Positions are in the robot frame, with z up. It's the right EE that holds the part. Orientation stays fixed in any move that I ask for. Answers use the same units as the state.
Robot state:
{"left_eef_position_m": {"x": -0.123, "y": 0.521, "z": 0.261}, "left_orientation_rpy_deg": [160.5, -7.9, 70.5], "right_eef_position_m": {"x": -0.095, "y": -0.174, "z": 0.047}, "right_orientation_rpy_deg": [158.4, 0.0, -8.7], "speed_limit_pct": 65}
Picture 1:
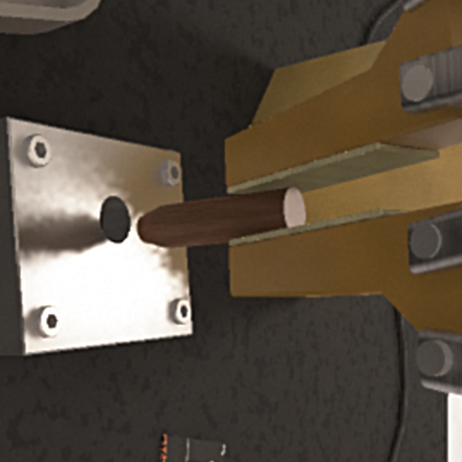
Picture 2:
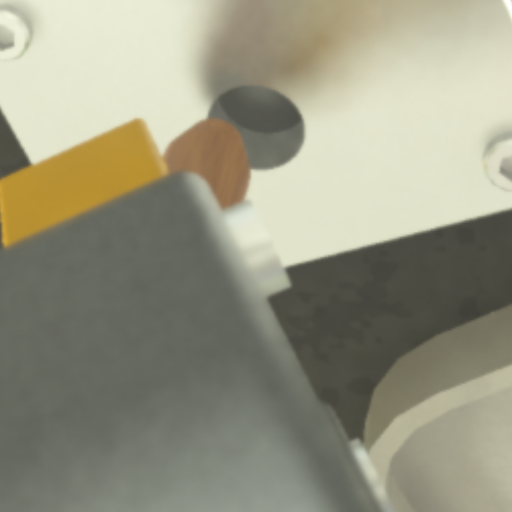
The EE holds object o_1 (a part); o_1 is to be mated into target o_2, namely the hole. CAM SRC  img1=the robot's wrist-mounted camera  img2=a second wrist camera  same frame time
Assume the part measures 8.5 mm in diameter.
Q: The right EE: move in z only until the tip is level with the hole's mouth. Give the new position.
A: {"x": -0.095, "y": -0.174, "z": 0.042}
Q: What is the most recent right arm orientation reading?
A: [158.4, 0.0, -8.7]
